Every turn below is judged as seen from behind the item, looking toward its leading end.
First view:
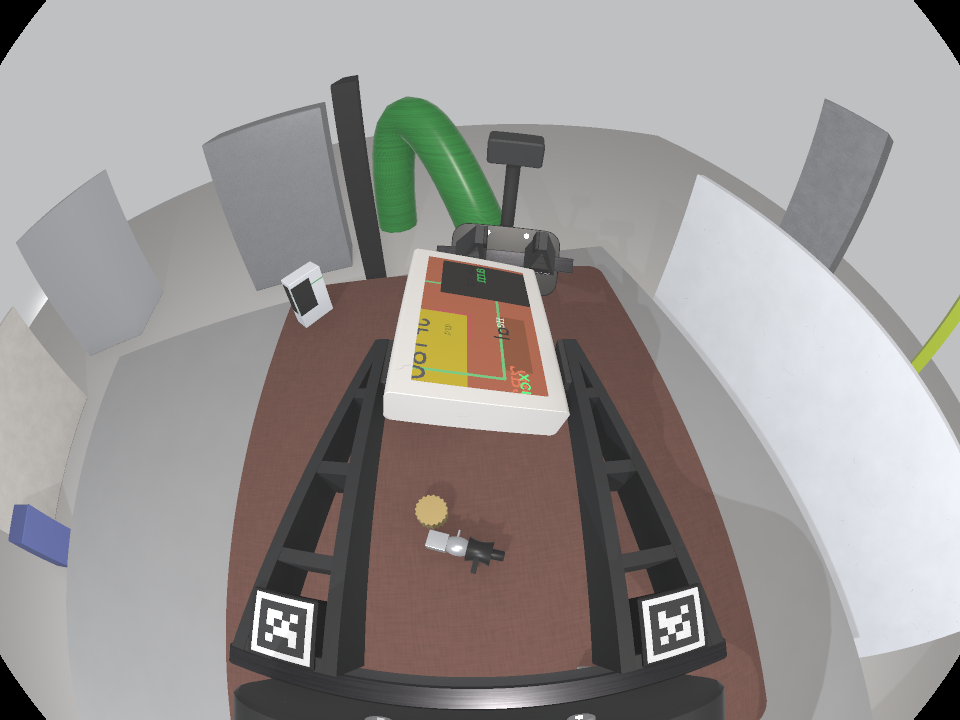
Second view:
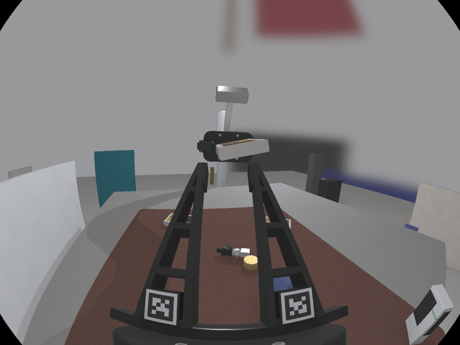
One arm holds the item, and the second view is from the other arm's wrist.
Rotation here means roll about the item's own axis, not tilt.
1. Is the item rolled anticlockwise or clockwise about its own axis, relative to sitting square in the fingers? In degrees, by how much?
13° clockwise

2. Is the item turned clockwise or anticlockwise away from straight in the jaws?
Clockwise
